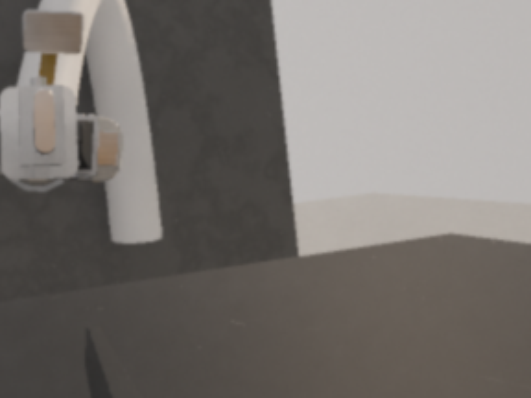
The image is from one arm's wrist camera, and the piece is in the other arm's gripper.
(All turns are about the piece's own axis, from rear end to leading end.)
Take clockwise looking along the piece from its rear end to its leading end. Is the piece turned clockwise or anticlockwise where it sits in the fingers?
clockwise
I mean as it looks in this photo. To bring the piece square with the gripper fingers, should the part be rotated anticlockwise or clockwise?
clockwise
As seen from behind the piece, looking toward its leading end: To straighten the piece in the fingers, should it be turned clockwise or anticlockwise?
anticlockwise
